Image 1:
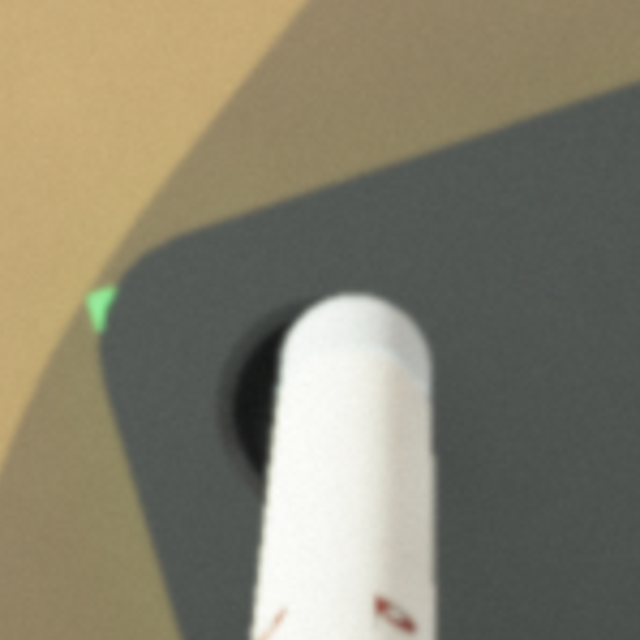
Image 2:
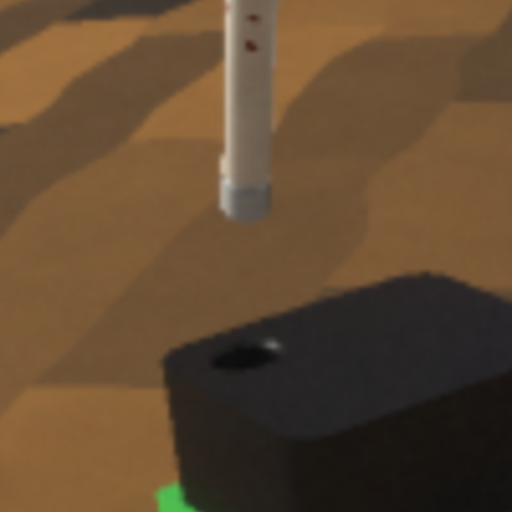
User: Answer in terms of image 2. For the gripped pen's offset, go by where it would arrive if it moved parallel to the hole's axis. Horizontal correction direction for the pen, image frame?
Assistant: left
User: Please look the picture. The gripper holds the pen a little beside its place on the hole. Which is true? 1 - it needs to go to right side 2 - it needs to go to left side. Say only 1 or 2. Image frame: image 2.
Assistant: 2
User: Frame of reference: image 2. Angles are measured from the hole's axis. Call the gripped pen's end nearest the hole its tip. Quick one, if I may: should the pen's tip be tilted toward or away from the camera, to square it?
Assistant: Toward
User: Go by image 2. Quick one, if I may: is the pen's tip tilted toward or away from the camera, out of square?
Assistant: Away
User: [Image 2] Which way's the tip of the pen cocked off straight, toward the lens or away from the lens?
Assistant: Away
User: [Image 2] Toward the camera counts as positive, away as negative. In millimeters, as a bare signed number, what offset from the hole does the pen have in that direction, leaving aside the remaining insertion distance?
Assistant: -1.5
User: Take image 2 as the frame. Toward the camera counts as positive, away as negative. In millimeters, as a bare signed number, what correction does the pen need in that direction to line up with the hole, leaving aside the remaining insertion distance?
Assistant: 1.5
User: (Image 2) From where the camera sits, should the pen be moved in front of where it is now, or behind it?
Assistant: in front
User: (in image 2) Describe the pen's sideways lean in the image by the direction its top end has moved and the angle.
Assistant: Right, 5°
